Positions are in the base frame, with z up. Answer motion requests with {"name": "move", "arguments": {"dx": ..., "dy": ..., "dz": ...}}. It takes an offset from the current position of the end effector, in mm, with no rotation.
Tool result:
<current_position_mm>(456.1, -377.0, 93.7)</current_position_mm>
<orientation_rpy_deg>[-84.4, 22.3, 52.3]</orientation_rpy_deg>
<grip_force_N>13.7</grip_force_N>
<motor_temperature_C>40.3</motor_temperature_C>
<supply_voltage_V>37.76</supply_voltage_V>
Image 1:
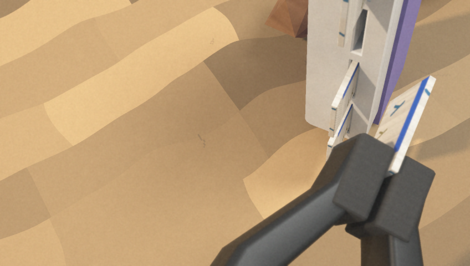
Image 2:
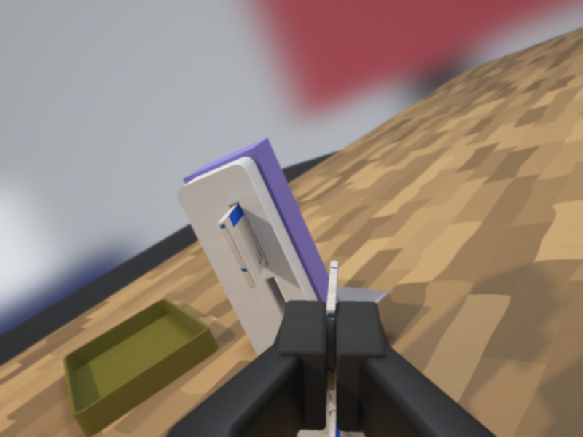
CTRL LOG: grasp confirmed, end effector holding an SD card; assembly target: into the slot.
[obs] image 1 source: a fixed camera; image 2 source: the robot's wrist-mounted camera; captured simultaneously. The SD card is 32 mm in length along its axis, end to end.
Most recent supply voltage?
37.76 V
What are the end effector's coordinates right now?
(456.1, -377.0, 93.7)
